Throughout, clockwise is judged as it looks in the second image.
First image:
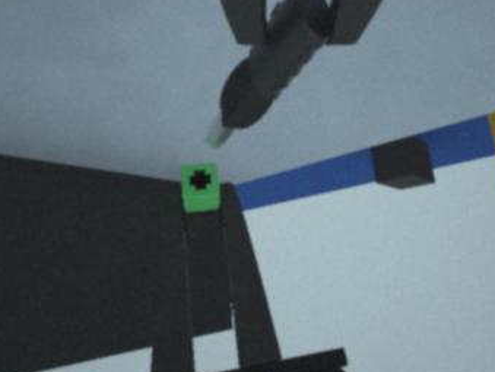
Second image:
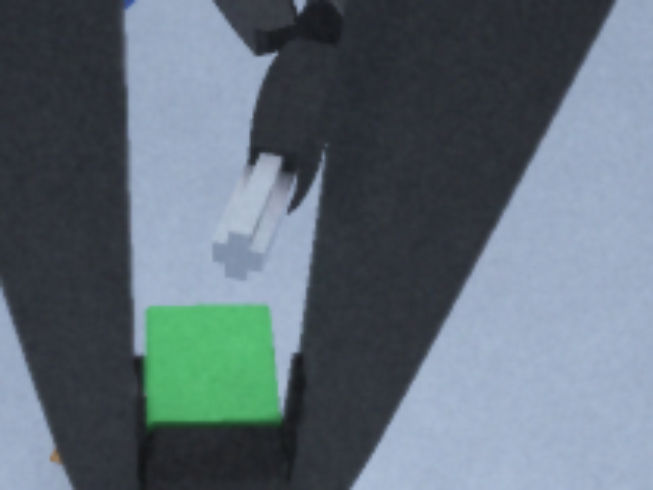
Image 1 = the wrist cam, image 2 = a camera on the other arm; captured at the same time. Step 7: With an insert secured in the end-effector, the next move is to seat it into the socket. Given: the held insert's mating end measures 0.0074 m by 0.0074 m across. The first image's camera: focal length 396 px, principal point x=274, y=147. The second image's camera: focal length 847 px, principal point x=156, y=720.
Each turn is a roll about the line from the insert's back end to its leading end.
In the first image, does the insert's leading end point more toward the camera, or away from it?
away

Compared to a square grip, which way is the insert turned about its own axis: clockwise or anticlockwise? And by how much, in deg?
9° clockwise
